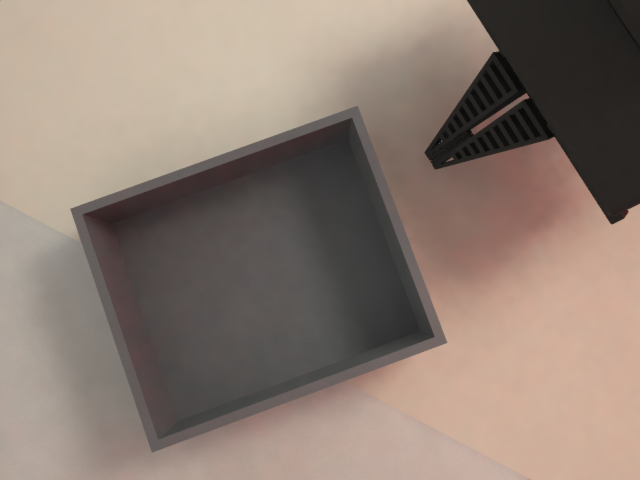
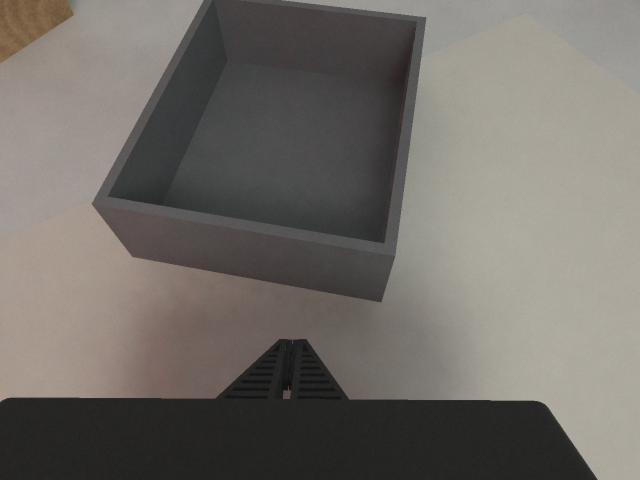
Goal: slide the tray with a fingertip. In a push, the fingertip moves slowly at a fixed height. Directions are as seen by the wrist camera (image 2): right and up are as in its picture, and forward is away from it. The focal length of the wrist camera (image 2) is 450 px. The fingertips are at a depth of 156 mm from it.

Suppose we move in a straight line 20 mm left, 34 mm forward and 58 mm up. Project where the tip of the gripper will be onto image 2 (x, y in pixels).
(250, 188)

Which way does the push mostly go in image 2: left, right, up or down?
up

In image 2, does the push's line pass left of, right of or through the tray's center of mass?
Left of it

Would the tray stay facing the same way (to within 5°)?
No.
